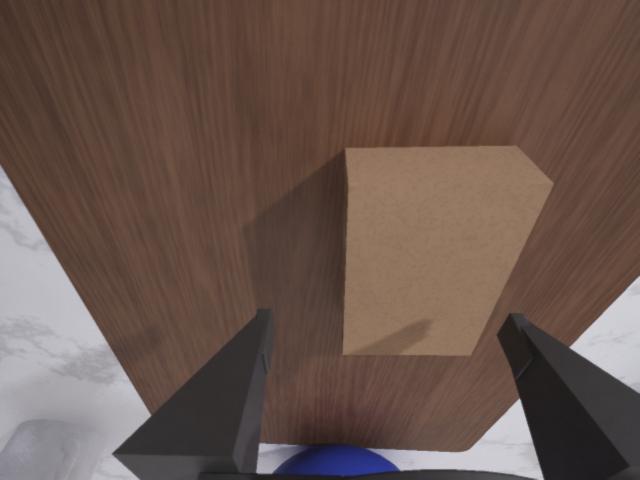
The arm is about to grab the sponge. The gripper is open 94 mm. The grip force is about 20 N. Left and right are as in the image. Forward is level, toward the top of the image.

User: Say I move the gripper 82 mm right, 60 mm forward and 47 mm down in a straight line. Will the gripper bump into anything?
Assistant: Yes
